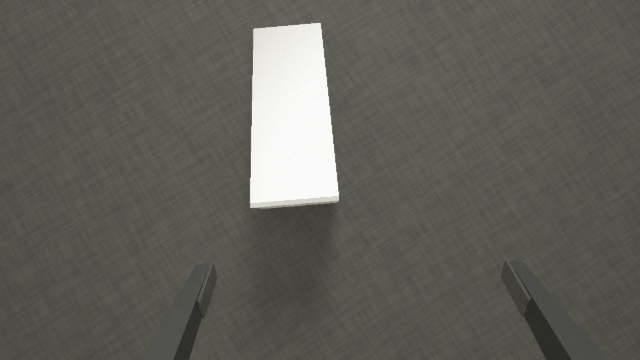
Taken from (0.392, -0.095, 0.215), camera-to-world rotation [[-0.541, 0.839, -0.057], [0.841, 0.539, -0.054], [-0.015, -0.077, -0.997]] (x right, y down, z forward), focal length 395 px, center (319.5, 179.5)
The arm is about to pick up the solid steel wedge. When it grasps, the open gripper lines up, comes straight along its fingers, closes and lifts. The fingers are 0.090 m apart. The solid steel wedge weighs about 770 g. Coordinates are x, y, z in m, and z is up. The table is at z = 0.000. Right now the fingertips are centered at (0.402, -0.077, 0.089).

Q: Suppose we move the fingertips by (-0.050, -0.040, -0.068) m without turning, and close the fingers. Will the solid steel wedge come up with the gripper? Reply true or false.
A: true

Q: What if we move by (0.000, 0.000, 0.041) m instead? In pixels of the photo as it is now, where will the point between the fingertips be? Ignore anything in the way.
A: (374, 298)

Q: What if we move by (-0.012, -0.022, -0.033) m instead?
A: (322, 201)

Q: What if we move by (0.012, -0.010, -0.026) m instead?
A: (312, 272)

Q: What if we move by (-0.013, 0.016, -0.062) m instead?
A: (391, 244)
